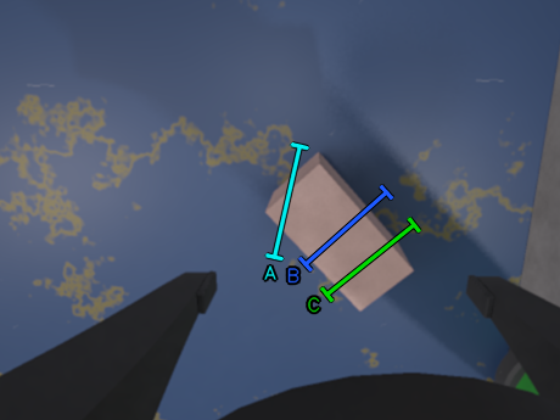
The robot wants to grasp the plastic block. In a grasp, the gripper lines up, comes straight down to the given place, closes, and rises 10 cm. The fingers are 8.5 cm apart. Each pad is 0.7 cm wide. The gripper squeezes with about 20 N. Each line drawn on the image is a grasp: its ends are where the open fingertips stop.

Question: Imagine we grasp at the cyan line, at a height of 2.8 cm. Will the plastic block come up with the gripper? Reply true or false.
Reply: false
